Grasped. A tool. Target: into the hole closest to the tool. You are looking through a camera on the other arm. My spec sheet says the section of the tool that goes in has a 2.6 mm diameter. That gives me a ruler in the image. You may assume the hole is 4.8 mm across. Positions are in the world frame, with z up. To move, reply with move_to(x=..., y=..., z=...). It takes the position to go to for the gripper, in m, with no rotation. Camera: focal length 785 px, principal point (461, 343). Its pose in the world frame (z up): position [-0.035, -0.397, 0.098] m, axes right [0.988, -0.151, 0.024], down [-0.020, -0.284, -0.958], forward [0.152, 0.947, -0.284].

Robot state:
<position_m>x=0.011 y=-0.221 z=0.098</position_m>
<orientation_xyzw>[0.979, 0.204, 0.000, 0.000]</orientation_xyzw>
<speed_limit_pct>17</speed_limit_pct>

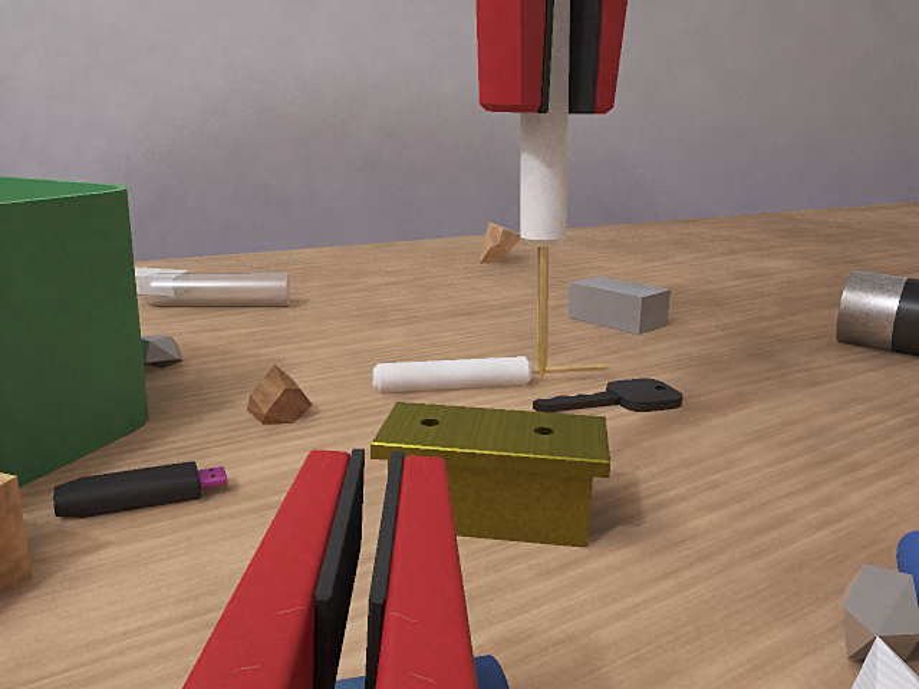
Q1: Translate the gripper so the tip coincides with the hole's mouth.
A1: move_to(x=0.010, y=-0.228, z=0.087)
